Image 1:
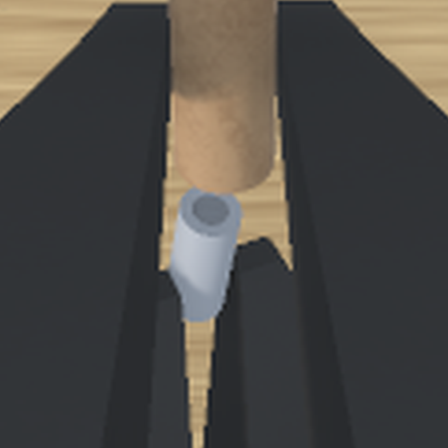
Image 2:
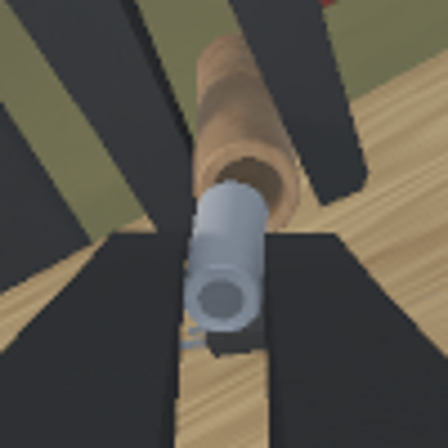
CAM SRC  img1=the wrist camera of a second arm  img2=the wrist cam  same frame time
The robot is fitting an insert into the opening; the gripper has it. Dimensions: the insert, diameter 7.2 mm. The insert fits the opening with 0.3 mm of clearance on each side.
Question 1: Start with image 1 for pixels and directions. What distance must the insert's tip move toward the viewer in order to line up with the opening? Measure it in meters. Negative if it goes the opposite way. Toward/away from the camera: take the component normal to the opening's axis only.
-0.001
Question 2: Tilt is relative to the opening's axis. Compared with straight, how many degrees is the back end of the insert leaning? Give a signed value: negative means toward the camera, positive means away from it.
+6°
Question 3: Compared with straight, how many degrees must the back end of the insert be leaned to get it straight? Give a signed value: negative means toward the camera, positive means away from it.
-6°
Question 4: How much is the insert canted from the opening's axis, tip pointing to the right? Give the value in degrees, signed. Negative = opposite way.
8
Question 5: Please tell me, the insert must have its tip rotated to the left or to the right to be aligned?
To the left.
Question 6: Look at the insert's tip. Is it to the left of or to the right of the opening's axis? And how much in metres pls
0.002 m left
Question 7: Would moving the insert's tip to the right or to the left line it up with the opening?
Right
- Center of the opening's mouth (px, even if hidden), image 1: [224, 160]
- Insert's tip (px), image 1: [210, 209]
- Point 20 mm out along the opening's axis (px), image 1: [225, 290]
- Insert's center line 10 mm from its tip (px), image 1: [199, 266]
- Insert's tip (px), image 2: [232, 213]
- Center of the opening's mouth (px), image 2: [248, 192]
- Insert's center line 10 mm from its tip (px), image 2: [225, 266]
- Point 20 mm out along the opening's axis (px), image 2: [255, 267]
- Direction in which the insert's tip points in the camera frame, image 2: [0.07, -0.36, 0.93]
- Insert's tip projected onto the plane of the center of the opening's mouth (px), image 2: [231, 191]
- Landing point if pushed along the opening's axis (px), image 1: [209, 165]
